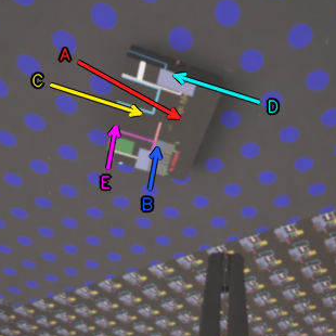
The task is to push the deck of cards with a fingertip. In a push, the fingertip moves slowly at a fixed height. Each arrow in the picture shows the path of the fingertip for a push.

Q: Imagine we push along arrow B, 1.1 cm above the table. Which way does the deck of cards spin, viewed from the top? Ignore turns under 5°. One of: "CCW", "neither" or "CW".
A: neither
